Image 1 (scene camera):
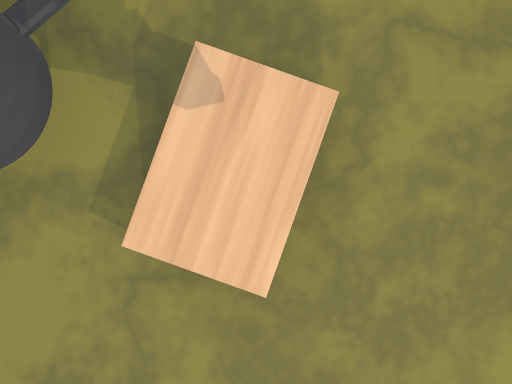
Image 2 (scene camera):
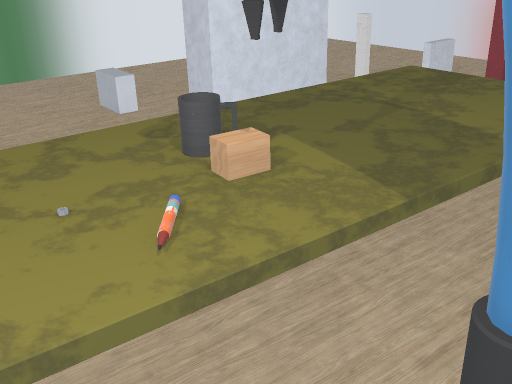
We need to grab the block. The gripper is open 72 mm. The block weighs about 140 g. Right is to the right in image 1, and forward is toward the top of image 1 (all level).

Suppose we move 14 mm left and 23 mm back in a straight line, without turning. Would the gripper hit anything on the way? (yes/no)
no
